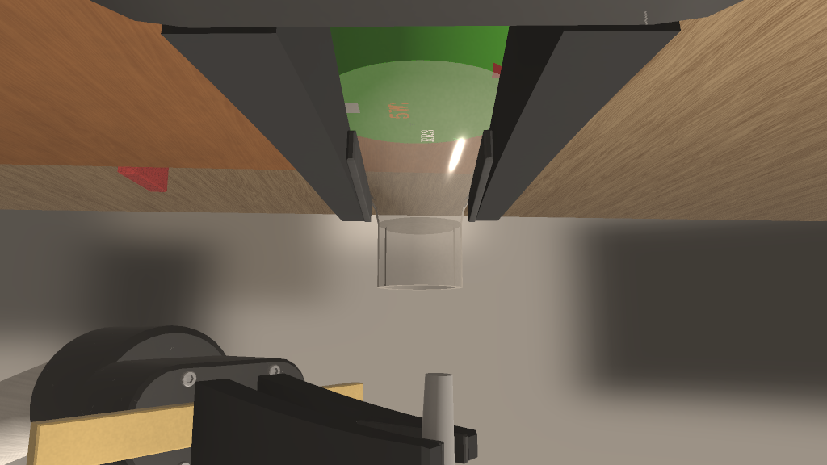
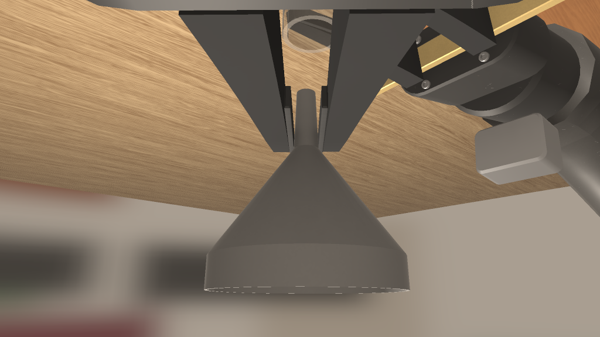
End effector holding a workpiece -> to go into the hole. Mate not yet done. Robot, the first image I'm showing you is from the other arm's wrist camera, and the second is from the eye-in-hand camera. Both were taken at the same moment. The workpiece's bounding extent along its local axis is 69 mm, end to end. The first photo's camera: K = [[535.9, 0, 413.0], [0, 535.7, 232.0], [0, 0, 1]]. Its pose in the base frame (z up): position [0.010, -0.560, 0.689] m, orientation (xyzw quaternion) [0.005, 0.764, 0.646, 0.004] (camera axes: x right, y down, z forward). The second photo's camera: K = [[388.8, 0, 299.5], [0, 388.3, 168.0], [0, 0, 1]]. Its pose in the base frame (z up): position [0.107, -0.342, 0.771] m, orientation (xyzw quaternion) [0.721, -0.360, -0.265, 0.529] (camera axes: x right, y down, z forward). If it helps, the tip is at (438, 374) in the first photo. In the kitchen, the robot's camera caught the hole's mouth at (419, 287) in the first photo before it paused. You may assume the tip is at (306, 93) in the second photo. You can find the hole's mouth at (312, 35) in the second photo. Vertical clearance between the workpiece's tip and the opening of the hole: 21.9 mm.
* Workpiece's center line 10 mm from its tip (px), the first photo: (438, 415)
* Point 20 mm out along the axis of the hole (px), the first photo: (420, 366)
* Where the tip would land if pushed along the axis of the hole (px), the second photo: (306, 42)
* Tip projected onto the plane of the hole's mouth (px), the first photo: (438, 287)
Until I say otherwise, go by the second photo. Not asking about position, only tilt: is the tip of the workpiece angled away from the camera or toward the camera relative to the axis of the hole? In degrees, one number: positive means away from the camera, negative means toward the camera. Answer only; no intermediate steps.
2
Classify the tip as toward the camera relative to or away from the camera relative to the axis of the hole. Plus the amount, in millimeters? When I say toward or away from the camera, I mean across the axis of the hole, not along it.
4.2 mm away
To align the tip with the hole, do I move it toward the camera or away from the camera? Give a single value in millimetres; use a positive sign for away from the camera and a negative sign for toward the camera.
-4.2
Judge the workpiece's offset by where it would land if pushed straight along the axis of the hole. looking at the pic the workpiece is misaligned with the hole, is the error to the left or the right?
to the left
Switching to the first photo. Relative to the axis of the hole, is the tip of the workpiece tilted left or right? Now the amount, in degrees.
1° right
